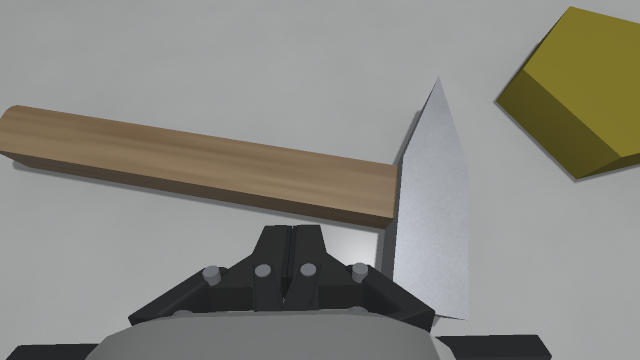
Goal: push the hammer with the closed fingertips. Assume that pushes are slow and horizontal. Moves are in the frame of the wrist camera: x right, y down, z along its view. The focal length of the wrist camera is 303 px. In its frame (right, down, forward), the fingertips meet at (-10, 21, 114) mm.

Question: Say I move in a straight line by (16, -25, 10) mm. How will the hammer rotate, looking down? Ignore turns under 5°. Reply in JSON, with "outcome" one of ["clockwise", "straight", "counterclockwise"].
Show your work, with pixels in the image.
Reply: The push goes from (293, 235) to (333, 170).
In the image, it goes mostly up.
The center of mass is at (397, 204).
The push's line passes left of the center of mass.
Pushing up, left of the center of mass, turns it clockwise.
Answer: {"outcome": "clockwise"}

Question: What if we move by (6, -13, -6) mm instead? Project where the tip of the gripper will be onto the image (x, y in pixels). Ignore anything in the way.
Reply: (306, 202)

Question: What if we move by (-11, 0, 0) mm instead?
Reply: (264, 235)

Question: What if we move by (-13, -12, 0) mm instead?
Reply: (257, 204)
